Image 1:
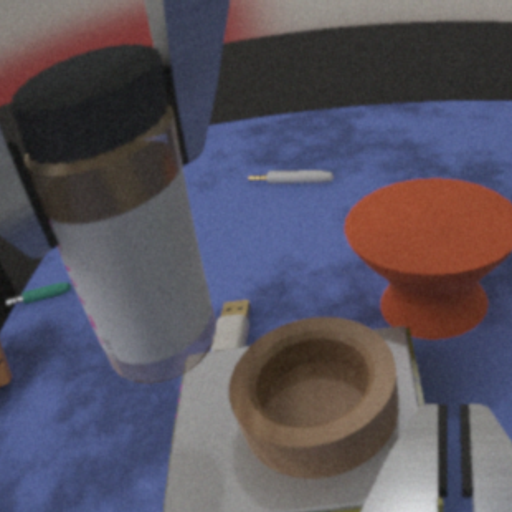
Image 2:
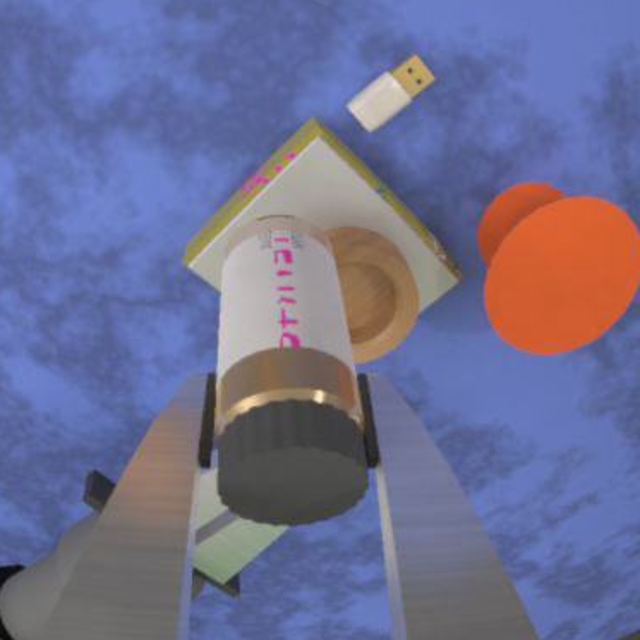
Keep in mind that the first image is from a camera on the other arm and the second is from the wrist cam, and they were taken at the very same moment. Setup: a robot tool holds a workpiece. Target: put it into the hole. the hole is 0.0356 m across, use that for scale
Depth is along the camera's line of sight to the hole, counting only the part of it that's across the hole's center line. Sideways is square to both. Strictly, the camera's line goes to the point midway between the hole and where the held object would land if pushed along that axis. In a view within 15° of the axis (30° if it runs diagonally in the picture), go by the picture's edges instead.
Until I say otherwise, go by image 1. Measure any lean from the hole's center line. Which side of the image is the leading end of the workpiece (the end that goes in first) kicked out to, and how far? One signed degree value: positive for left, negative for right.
5°

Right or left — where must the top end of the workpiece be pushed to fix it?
It must be pushed to the left.

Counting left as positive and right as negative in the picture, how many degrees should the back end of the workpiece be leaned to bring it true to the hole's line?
5°

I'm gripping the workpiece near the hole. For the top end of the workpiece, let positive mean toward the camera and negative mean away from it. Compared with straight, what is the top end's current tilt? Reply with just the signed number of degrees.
7

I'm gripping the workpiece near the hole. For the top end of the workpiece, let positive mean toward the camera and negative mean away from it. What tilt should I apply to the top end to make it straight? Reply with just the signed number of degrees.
-7

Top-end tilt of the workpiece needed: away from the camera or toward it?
The top end needs tilting 7° away from the camera.

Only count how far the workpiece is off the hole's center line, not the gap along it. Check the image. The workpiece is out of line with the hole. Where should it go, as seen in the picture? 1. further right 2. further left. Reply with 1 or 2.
1
